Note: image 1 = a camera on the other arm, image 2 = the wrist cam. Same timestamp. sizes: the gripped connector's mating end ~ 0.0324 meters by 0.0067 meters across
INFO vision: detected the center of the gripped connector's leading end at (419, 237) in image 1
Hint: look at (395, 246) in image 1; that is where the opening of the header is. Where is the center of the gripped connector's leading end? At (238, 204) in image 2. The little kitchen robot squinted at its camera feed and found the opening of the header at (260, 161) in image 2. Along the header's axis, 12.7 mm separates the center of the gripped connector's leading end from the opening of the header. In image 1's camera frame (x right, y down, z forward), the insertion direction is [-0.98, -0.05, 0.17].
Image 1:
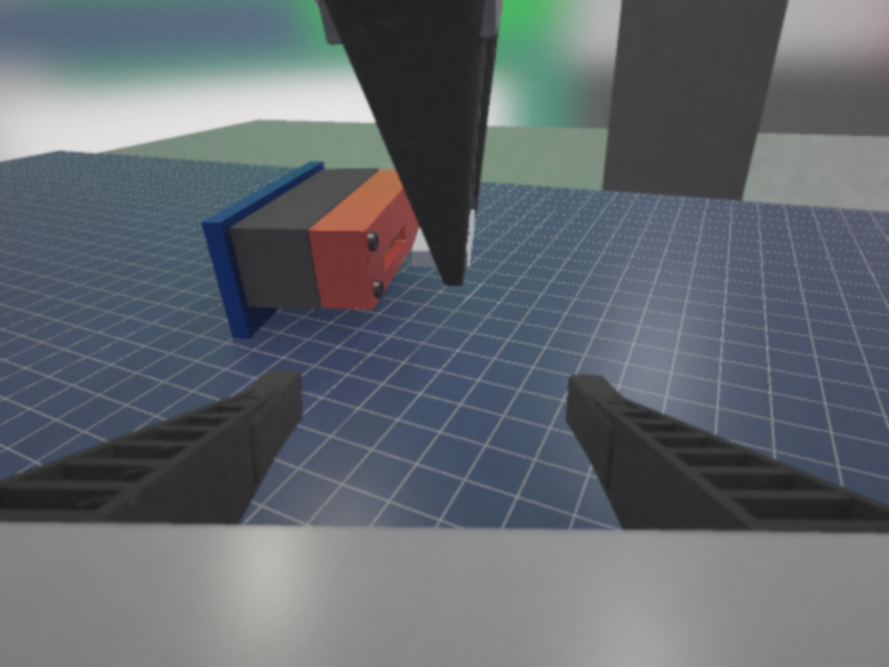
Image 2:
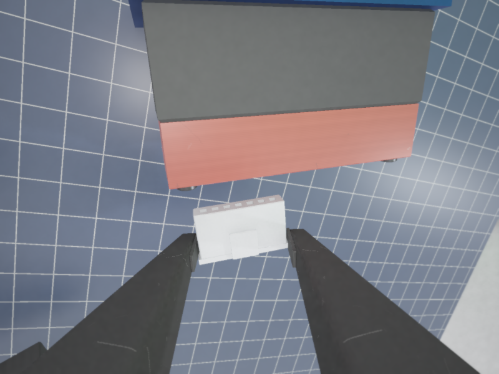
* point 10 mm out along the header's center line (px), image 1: (420, 247)
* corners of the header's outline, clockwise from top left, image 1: (404, 224), (405, 241), (385, 271), (383, 253)
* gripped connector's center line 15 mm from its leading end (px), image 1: (459, 237)
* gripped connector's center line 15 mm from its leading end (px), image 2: (242, 241)
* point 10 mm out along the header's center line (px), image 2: (261, 186)
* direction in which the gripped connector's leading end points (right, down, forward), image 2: [-0.09, -0.93, -0.36]
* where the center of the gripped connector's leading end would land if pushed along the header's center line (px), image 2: (236, 170)
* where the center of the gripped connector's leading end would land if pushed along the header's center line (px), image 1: (385, 237)

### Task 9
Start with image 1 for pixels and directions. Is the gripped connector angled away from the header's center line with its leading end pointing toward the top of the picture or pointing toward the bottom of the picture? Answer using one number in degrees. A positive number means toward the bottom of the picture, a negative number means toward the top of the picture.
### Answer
1

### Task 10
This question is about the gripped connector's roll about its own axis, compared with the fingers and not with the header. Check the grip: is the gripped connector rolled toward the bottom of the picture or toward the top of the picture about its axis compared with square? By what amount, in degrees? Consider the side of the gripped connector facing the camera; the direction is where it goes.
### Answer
up, 10°

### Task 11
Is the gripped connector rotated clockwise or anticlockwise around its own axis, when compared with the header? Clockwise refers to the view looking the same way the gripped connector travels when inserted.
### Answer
anticlockwise

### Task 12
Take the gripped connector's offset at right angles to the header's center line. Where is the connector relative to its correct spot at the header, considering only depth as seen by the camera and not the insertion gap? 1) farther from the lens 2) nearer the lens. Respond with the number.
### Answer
2

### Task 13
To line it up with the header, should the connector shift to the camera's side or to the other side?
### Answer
the other side

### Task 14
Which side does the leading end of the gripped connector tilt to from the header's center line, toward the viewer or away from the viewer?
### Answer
toward

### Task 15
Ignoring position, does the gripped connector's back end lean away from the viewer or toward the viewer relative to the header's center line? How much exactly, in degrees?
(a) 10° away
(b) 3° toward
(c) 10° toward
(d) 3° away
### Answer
d

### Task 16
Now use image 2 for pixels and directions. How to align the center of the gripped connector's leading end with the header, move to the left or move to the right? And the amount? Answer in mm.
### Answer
right, 9 mm
